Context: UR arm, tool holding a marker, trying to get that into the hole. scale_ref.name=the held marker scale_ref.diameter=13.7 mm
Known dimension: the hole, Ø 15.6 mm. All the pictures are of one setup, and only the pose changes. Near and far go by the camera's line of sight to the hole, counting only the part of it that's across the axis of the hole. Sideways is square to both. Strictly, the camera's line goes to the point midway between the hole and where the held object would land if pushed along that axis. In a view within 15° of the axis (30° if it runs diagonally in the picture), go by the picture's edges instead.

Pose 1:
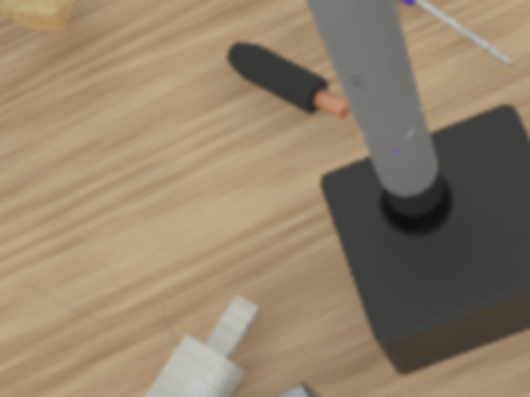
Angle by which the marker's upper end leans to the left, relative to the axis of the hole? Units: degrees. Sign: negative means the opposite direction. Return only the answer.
1

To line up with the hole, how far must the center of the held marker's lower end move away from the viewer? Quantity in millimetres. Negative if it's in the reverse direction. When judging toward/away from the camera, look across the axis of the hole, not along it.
-2.6
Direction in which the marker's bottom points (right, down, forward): [0.22, 0.35, 0.91]
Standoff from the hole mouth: 0.3 mm

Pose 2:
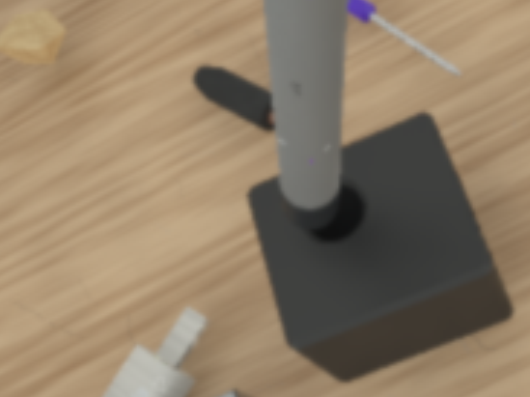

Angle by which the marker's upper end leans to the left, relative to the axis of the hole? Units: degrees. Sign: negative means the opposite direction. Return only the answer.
-15
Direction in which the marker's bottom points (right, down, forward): [-0.02, 0.38, 0.92]
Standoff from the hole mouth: 4.7 mm

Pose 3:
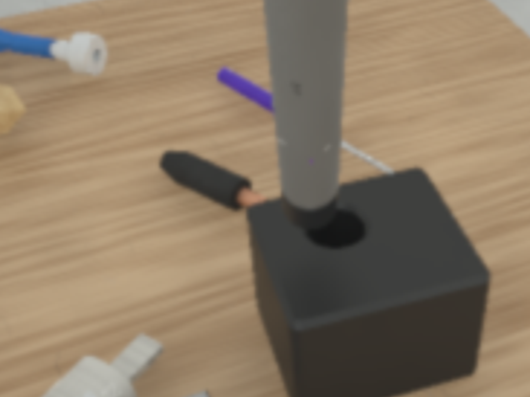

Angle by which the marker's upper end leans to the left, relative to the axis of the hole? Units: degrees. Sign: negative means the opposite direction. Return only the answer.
-1

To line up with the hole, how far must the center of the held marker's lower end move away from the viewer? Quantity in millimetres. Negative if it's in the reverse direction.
7.2
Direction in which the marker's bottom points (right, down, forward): [-0.02, 0.38, 0.92]
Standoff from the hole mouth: 13.4 mm

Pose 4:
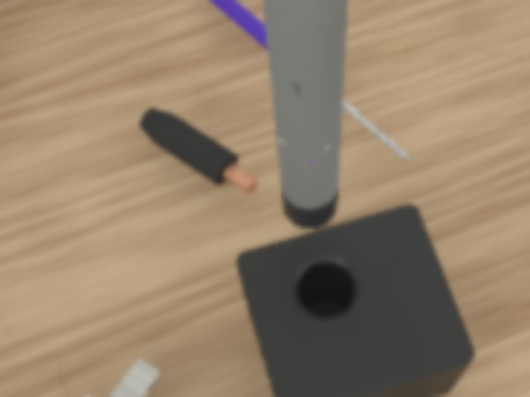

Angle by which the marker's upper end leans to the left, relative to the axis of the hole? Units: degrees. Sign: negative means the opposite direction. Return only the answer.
0

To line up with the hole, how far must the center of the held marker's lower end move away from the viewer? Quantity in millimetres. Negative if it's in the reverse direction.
-13.3
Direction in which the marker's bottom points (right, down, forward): [-0.02, 0.38, 0.92]
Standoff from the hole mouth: 23.1 mm

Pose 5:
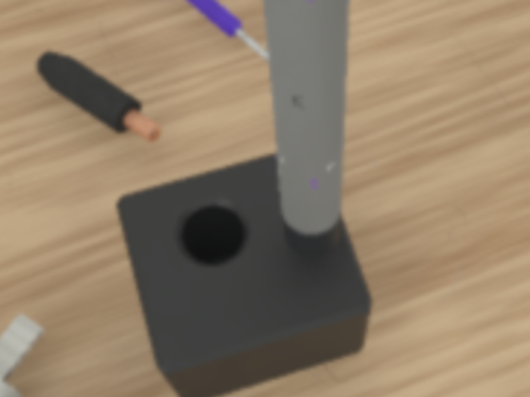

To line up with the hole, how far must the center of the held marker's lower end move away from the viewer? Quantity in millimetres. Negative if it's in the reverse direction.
4.8
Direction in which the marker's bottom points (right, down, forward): [-0.01, 0.45, 0.90]
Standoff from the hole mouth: 0.9 mm
